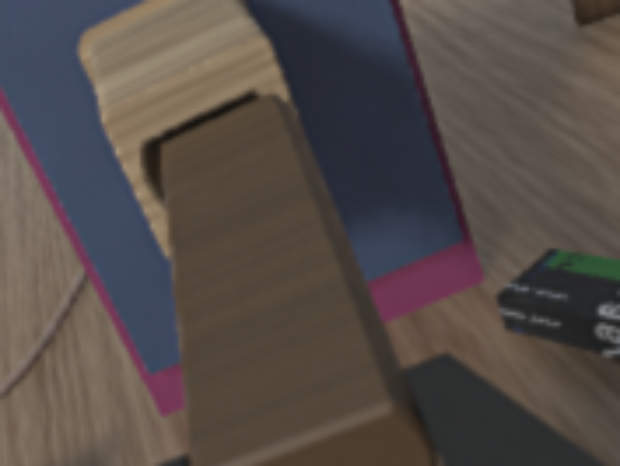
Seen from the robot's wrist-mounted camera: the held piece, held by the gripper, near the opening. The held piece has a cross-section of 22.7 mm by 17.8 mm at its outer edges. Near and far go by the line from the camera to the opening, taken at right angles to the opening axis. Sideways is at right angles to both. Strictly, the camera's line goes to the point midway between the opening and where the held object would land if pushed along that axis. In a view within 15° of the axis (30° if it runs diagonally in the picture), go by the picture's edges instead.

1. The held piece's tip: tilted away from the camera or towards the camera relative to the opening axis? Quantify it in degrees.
0°
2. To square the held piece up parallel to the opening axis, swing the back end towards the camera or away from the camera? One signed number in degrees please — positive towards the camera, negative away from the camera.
0
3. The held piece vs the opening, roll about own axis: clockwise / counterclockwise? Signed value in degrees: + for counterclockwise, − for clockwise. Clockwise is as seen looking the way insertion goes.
+1
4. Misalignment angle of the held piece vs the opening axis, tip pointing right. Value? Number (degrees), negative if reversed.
+4
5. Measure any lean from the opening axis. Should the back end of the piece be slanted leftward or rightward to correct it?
It should be slanted rightward.
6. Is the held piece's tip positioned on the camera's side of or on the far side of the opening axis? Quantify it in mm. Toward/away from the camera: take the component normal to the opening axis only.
Camera's side, 0.6 mm
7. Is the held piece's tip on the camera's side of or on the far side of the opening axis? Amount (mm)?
Camera's side, 0.6 mm
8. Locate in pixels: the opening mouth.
(215, 154)
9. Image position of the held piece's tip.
(232, 152)
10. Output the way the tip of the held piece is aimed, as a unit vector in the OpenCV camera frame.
[0.00, -0.55, 0.83]
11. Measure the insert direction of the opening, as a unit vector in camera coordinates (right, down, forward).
[-0.06, -0.52, 0.85]
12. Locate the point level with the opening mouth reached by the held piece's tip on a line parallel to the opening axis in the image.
(228, 144)
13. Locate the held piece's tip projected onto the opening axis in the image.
(218, 162)
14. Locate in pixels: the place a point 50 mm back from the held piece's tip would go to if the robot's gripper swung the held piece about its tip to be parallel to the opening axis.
(296, 288)
